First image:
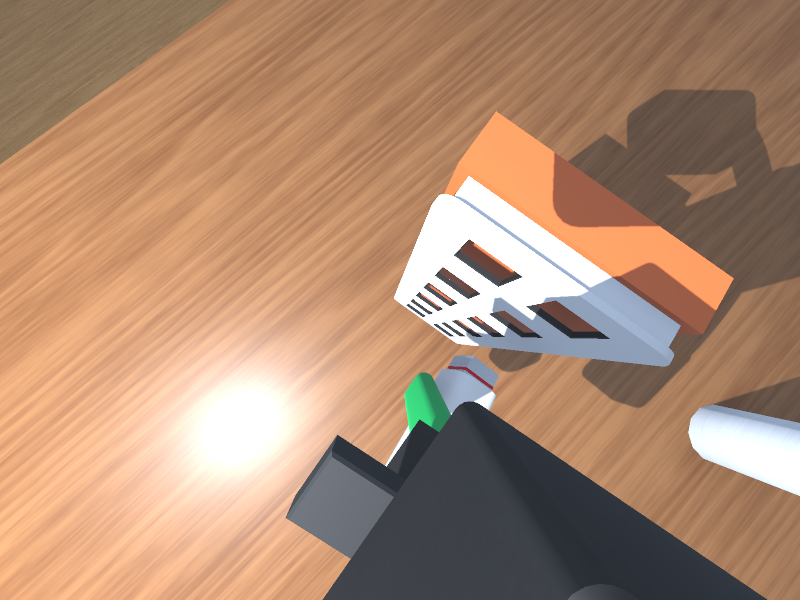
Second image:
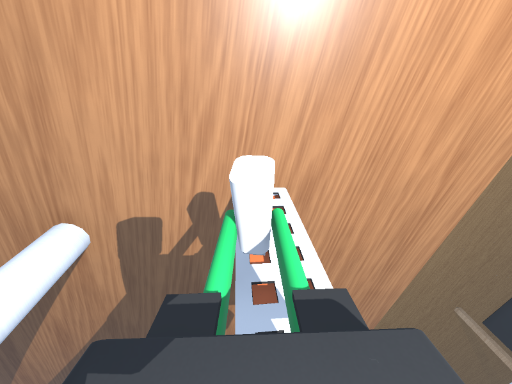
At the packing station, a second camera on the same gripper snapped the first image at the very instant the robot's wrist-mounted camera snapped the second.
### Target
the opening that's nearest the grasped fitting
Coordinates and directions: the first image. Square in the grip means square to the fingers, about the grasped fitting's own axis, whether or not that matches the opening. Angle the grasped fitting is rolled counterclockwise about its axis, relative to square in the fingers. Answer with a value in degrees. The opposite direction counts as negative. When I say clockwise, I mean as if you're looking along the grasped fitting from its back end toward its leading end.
-7
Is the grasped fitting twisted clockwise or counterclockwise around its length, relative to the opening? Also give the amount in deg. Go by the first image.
Clockwise, 11°
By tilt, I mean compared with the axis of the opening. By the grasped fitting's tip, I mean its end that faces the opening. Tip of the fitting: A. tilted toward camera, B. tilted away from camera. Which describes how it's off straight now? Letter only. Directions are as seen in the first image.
B
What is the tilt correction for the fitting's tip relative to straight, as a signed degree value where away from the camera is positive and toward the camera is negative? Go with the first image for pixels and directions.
-11°
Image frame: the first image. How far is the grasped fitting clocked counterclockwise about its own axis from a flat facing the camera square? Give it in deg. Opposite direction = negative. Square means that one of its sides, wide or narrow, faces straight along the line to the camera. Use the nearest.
-29
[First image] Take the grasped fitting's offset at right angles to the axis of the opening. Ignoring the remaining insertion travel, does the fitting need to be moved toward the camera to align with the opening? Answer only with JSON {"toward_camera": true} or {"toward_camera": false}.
{"toward_camera": false}
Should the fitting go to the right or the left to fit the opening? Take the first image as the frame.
It should go to the left.
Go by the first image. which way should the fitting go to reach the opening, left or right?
left
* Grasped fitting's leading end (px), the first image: (476, 364)
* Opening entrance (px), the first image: (484, 327)
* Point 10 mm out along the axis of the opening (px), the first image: (473, 343)
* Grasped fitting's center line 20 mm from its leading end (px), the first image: (456, 403)
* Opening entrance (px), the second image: (259, 255)
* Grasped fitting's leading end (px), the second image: (255, 245)
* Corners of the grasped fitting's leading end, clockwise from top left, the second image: (246, 237), (266, 238), (264, 255), (244, 253)
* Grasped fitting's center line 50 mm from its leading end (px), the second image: (253, 196)
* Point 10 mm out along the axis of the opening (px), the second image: (259, 246)
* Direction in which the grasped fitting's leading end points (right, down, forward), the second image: [0.02, 0.76, 0.64]
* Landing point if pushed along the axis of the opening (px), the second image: (255, 263)
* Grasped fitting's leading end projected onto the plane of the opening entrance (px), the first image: (497, 331)
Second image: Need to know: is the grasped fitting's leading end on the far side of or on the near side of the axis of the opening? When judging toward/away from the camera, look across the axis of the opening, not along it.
Near side
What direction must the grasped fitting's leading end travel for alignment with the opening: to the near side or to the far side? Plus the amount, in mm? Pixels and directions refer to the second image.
Far side, 8.5 mm
